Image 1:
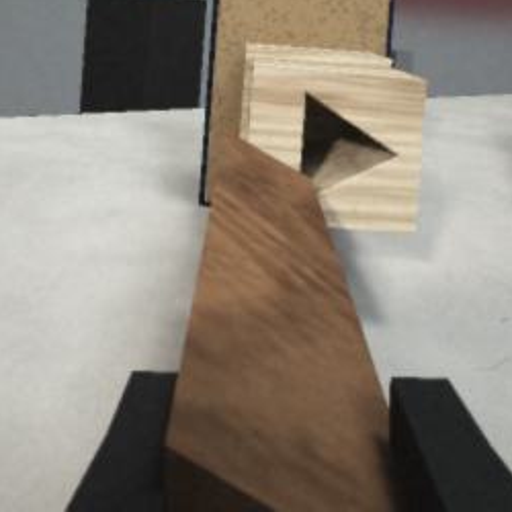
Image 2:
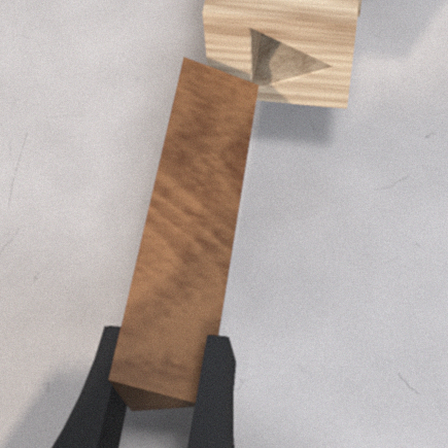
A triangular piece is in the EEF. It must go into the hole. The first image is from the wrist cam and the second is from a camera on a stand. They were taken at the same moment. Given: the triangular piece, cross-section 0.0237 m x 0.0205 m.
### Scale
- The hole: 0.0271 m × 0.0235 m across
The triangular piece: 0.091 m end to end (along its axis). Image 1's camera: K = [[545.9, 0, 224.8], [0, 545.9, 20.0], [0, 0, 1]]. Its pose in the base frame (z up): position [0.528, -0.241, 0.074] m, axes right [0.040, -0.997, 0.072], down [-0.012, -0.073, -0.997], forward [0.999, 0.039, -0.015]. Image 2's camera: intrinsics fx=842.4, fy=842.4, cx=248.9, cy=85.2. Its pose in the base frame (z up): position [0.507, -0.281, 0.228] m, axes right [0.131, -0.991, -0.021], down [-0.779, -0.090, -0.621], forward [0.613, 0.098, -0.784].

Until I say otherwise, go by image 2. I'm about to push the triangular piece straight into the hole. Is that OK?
No. Twist the triangular piece 4.3° clockwise, as seen from its rear end. Shift the triangular piece 17.8 mm right and 9.8 mm closer to the camera. Then push it straight in.

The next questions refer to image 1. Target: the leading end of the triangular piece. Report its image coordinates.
[254, 178]

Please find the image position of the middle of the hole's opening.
[334, 150]

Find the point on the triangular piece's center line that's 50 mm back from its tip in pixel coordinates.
[256, 292]

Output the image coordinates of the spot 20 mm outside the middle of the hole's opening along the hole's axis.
[349, 175]

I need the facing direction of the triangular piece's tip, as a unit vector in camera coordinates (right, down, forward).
[0.05, -0.04, 1.00]

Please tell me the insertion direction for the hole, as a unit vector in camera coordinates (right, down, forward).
[0.04, -0.01, 1.00]

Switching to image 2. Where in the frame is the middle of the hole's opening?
[278, 62]

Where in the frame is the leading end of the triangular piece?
[212, 82]

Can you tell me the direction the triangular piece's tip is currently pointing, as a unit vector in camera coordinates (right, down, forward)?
[0.13, -0.80, 0.59]

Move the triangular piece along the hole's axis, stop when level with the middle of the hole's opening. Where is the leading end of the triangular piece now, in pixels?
[214, 73]

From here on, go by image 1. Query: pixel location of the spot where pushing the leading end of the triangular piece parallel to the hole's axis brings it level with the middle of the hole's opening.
[254, 174]
